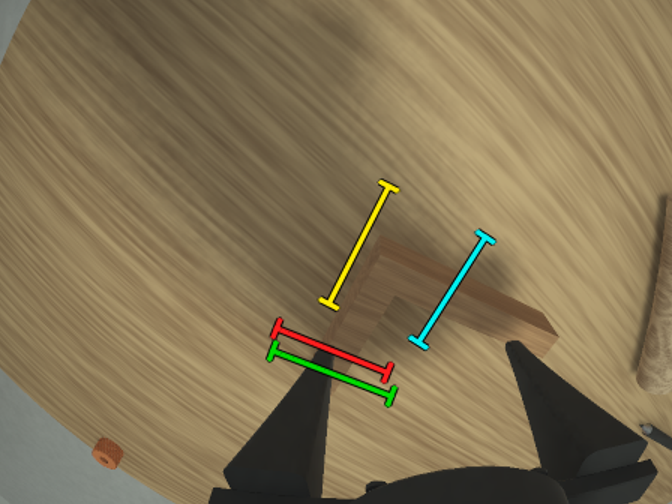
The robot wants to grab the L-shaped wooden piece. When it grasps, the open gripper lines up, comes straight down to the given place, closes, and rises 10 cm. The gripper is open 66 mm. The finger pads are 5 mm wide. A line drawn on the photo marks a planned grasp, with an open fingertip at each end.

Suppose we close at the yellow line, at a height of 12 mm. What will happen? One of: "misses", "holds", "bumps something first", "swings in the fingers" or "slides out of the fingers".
misses
